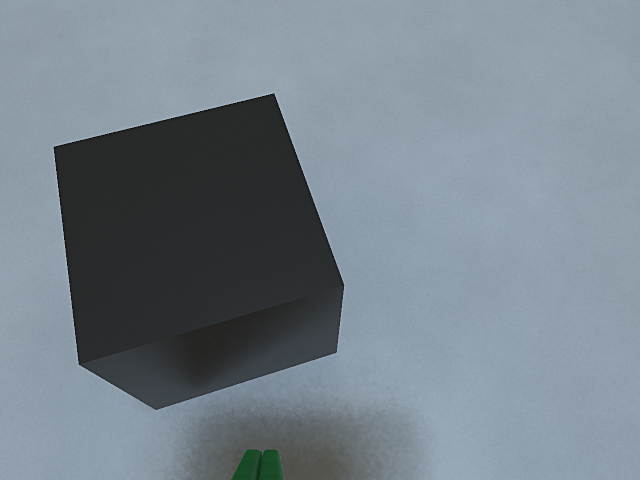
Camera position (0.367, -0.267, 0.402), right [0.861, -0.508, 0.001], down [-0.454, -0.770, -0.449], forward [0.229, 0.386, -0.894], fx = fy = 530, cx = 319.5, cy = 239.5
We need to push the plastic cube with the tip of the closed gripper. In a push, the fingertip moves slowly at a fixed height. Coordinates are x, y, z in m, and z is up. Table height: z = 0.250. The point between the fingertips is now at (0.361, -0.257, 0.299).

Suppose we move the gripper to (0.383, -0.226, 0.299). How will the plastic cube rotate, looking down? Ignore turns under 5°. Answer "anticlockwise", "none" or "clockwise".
anticlockwise
